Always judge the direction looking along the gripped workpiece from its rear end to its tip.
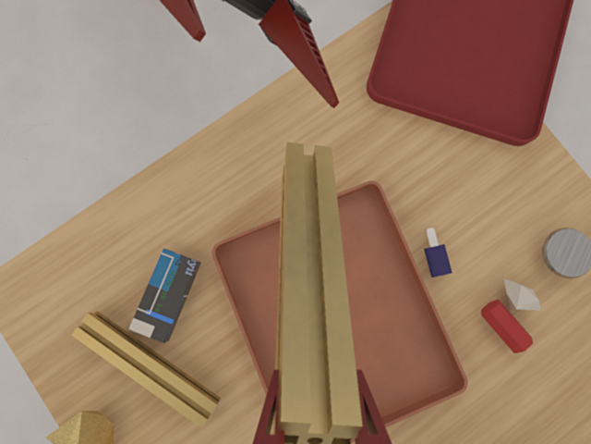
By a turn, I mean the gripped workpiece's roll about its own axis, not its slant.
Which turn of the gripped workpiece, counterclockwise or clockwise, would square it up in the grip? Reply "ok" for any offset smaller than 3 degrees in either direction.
counterclockwise
